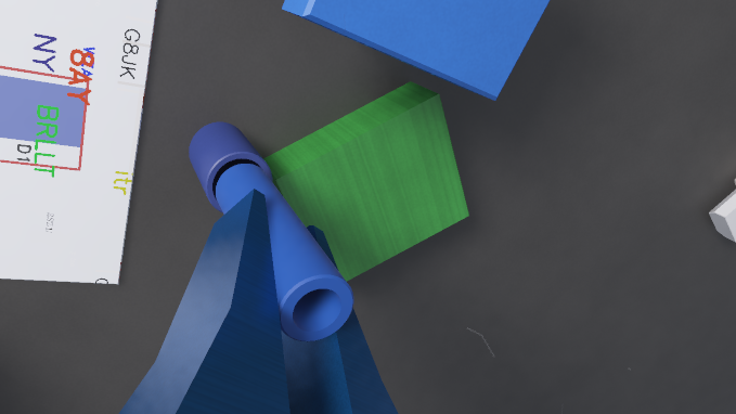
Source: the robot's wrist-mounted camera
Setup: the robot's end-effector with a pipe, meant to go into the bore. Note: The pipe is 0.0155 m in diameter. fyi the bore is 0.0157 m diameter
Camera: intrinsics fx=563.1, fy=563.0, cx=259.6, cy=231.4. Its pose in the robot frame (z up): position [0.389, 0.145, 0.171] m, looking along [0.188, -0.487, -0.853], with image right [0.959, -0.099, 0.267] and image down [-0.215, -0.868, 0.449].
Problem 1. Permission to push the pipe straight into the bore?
Yes. It's lined up and straight, so guide it straight in.
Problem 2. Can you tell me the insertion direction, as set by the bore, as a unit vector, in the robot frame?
[0.00, 0.00, -1.00]
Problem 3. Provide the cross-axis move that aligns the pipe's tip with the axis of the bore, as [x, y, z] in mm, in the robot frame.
[-0.1, 0.0, 0.0]
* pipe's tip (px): (243, 189)
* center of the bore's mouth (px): (239, 185)
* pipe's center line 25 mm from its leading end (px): (268, 231)
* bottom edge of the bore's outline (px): (240, 210)
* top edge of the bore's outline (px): (239, 158)
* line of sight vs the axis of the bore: 26 degrees
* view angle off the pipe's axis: 28 degrees
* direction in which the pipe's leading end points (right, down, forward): [-0.27, -0.46, 0.84]
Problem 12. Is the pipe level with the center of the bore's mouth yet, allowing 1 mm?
no
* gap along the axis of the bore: 3 mm
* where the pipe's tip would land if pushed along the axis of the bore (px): (240, 185)
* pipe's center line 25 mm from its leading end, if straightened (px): (268, 230)
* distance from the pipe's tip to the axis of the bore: 0 mm
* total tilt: 1 degree
